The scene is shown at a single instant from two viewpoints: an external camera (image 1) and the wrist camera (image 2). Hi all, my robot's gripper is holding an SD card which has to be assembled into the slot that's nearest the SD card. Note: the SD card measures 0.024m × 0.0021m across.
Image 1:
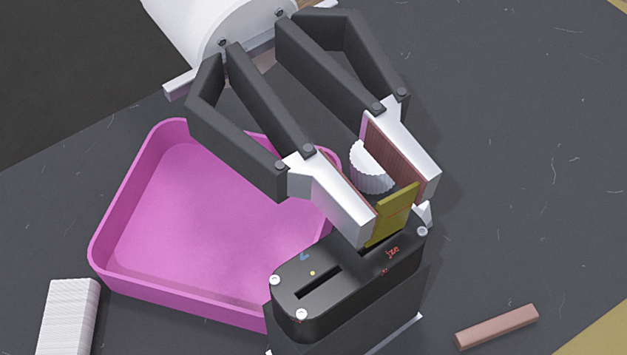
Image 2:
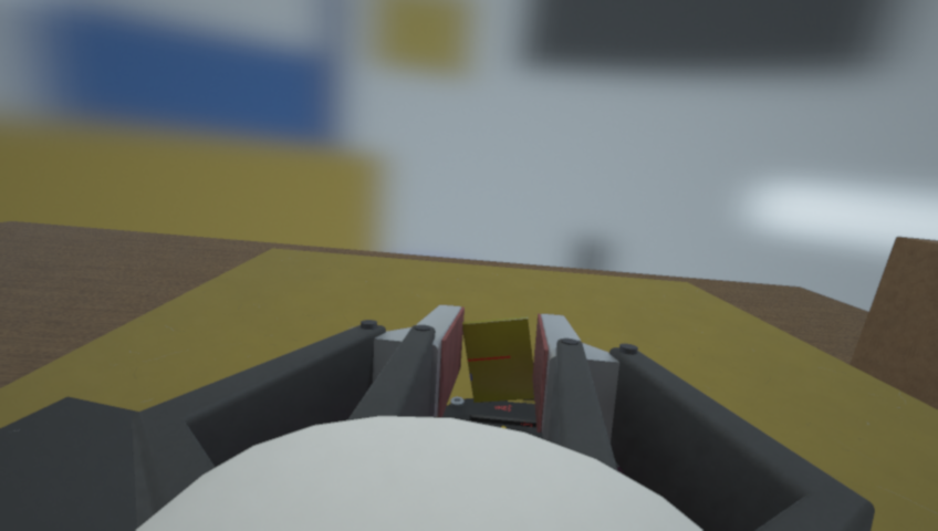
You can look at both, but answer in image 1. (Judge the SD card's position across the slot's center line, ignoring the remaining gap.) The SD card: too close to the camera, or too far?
Too close
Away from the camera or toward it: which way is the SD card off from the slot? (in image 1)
toward
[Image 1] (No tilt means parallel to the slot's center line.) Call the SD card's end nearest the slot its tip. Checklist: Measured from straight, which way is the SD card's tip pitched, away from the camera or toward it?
The tip is pitched 7° toward the camera.
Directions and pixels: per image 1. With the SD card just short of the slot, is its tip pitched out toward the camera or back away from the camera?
Out toward the camera
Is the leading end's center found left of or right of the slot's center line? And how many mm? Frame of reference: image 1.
right, 2 mm
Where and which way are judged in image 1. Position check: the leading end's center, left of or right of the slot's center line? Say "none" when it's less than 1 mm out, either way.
right
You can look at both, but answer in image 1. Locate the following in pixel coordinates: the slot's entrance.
x=379, y=240
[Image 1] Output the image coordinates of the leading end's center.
x=384, y=235
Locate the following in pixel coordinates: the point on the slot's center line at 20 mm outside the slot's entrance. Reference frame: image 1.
x=382, y=217
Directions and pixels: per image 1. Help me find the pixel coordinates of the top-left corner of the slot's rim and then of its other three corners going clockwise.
x=357, y=251, x=397, y=224, x=401, y=228, x=361, y=256
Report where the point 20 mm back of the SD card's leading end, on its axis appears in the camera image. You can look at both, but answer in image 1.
x=393, y=209
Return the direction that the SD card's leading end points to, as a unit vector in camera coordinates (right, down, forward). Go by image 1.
[-0.12, 0.65, 0.75]
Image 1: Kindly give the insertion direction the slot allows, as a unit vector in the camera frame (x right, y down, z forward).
[0.02, 0.58, 0.81]
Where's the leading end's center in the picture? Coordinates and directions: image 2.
x=505, y=399
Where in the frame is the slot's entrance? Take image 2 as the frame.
x=504, y=421
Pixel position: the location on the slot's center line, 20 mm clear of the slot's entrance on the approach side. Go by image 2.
x=506, y=372
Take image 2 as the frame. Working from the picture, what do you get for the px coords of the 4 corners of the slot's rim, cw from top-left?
x=471, y=415, x=537, y=421, x=538, y=426, x=470, y=420
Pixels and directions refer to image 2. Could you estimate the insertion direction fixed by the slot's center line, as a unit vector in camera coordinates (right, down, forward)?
[-0.03, 0.97, 0.24]
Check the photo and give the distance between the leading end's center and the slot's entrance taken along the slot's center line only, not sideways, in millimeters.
7 mm
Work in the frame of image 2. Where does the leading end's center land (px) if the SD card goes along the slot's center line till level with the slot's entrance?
x=504, y=417
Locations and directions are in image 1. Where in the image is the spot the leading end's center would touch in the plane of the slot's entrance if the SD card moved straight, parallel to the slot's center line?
x=383, y=243
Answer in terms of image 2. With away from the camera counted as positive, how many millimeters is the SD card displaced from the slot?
3 mm
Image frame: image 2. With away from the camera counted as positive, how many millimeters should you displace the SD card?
-3 mm
